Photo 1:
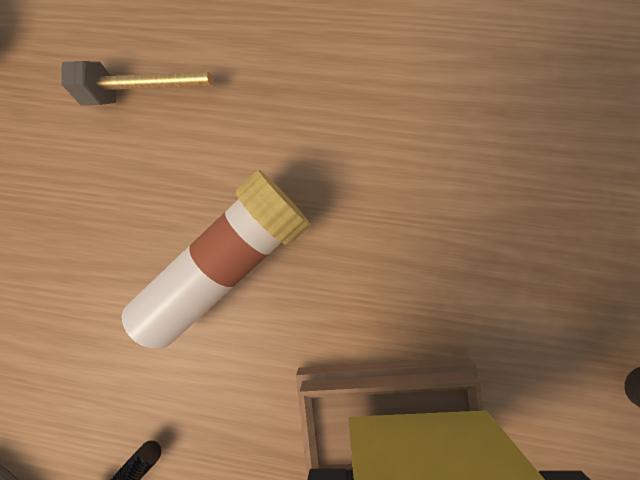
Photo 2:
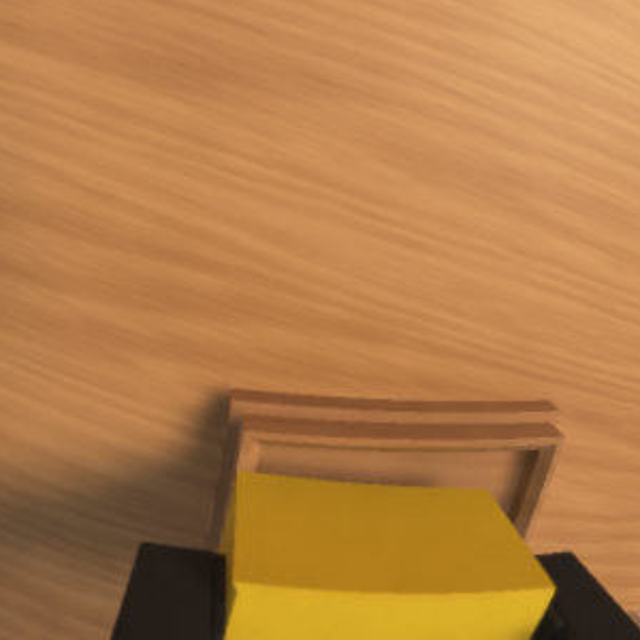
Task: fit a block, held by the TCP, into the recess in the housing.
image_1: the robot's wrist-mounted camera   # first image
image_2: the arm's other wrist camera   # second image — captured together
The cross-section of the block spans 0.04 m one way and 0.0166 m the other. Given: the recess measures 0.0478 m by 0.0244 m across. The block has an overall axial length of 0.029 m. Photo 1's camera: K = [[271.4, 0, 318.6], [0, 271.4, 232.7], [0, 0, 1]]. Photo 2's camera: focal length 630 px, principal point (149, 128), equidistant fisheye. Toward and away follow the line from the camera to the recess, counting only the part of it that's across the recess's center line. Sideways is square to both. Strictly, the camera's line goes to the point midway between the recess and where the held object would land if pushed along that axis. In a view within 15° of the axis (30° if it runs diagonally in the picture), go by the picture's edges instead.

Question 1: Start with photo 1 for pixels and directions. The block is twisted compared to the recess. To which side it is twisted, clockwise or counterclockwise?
Clockwise

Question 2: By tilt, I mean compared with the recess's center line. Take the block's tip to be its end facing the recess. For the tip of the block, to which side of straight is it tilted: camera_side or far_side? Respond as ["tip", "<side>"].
["tip", "camera_side"]

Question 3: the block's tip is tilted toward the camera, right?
yes
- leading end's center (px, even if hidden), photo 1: (417, 439)
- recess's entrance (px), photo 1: (392, 437)
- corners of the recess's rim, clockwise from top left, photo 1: (310, 401), (470, 392), (479, 475), (318, 479)
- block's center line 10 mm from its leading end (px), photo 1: (430, 469)
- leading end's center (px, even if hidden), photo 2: (353, 525)
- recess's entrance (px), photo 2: (395, 521)
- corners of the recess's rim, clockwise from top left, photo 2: (261, 450), (545, 454), (502, 571), (235, 572)
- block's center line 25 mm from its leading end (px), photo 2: (380, 626)
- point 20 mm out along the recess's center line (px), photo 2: (428, 599)
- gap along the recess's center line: 1.2 mm
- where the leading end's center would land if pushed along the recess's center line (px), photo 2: (352, 521)
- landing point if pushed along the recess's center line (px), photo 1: (416, 436)

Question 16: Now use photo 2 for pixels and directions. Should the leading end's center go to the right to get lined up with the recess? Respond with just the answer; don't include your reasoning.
yes

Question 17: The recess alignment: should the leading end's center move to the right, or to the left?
right
